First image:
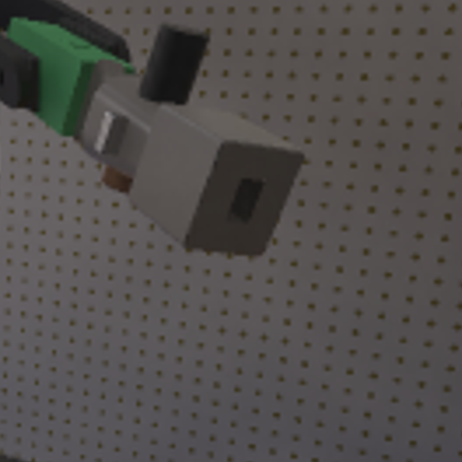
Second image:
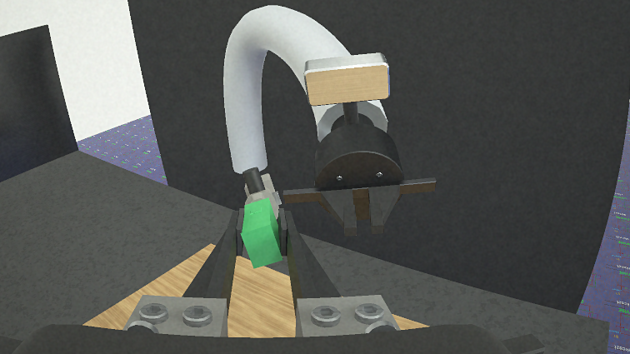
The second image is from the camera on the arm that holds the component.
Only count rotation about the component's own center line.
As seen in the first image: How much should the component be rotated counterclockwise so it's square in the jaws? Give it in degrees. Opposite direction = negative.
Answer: 18.5
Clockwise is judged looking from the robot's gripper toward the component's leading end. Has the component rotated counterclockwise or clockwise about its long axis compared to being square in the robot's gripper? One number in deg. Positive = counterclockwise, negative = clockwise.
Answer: 18.5
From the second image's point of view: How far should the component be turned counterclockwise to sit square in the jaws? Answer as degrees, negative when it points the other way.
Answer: -18.5
